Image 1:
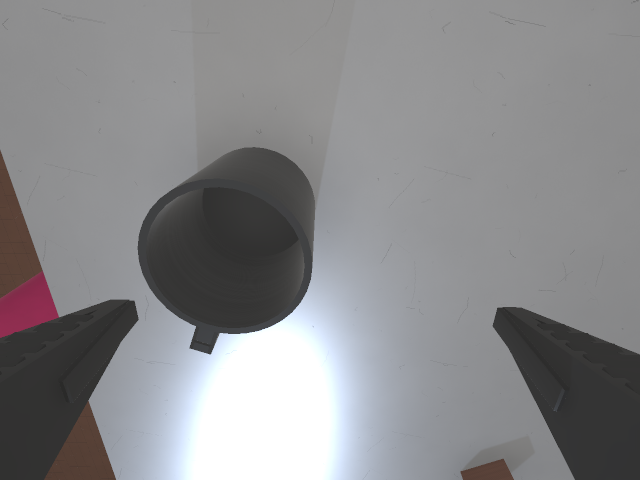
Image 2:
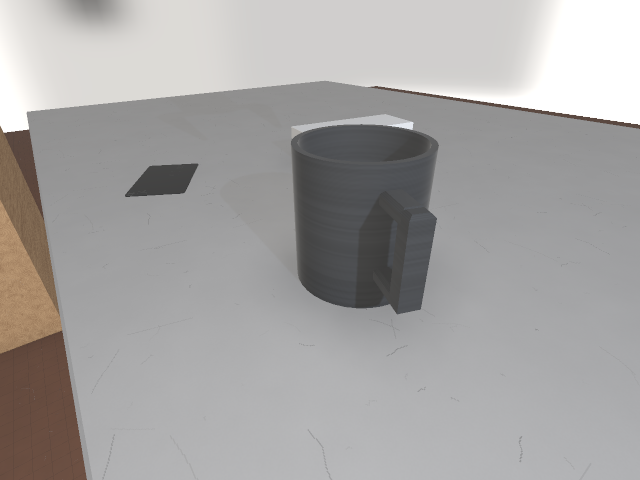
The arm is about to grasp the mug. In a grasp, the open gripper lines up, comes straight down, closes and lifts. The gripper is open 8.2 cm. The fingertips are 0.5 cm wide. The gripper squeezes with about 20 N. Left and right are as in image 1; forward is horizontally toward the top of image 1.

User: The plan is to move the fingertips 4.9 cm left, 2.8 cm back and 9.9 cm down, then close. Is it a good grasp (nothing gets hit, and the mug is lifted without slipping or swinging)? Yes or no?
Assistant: No

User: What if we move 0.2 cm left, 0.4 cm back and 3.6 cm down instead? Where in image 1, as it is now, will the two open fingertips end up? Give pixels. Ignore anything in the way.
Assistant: [187, 255] and [437, 260]

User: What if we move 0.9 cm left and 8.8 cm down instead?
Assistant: [210, 198] and [387, 202]

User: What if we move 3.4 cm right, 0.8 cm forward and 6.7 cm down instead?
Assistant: [300, 193] and [505, 198]

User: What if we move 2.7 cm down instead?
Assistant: [180, 257] and [453, 262]
